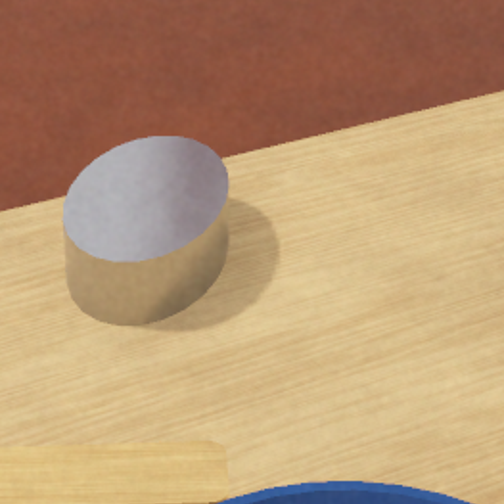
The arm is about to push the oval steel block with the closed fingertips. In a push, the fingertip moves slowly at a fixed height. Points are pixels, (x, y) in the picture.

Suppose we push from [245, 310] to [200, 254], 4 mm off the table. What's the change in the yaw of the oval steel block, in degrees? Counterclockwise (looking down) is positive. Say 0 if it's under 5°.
12
